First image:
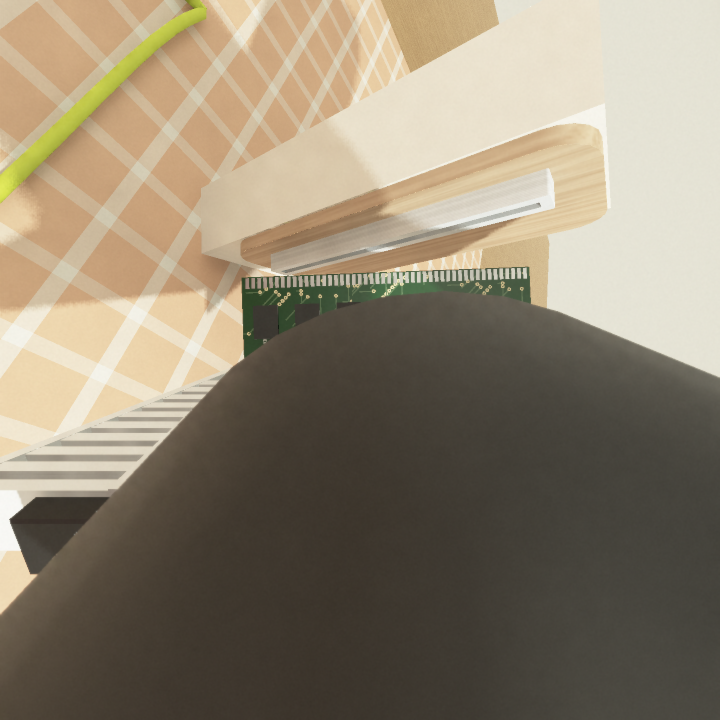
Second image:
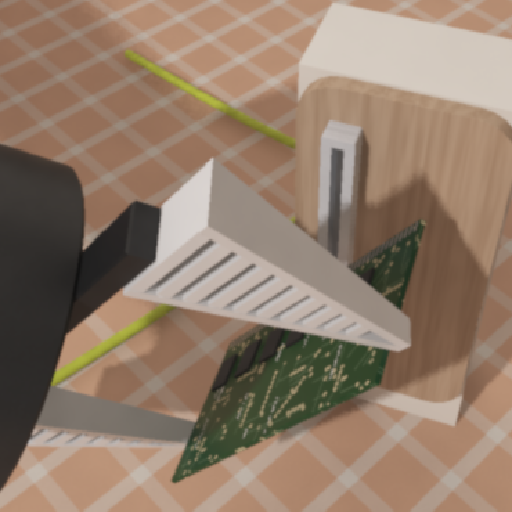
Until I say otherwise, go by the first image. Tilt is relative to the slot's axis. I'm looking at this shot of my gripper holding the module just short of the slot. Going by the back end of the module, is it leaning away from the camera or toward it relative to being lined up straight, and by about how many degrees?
Away from the camera, 2°

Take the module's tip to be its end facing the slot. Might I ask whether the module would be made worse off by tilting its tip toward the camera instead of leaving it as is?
Yes

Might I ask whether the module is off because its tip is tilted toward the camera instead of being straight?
Yes

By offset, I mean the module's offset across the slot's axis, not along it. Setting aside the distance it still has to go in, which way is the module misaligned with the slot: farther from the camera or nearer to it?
Nearer
